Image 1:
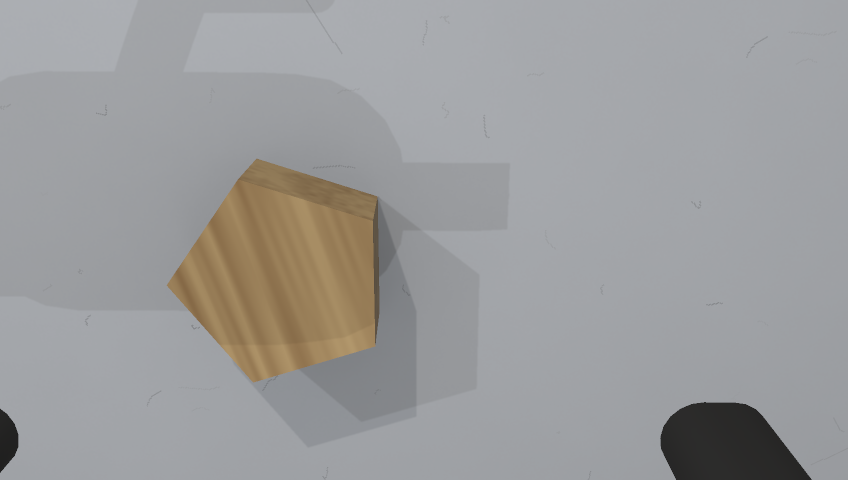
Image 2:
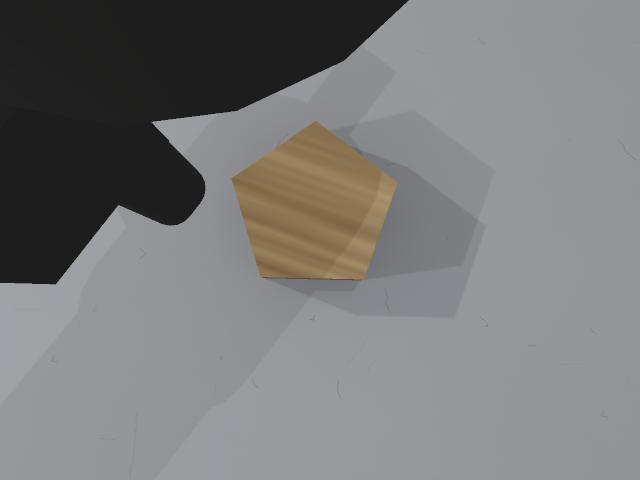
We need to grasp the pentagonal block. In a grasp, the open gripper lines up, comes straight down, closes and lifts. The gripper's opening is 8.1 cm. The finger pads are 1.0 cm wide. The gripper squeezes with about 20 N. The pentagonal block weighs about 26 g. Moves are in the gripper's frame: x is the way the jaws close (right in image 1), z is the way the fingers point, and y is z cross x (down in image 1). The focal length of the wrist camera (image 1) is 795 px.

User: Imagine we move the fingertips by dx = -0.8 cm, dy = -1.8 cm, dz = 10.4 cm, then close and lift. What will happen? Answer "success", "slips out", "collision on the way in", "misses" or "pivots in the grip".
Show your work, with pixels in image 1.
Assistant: Open fingertips: (183, 134) and (512, 136)
Their height above the table: 1.2 cm
Way in: clear.
Between the pads: nothing. They close 0.4 cm to the side of it.
Answer: misses
